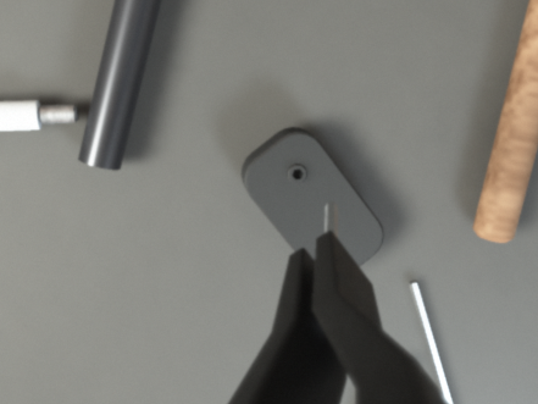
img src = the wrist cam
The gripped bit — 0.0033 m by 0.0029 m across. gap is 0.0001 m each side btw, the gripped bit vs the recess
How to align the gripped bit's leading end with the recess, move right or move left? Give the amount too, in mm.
3.1 mm left
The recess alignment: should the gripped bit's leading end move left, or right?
Left
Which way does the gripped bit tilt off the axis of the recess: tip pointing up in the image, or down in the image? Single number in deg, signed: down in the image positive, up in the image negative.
-9
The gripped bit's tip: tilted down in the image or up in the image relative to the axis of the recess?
Up
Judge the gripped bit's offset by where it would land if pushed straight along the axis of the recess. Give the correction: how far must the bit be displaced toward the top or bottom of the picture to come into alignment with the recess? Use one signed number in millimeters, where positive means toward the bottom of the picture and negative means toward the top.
-1.8 mm
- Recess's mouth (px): (297, 174)
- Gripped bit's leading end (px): (331, 206)
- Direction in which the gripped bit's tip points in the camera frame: [0.02, -0.38, 0.92]
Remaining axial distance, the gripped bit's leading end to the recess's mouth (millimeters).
Unclear from nearly end-on: probably 16 to 39 mm. A look from the side would help.
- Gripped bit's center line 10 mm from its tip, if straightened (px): (339, 215)
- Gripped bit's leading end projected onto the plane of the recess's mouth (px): (307, 179)
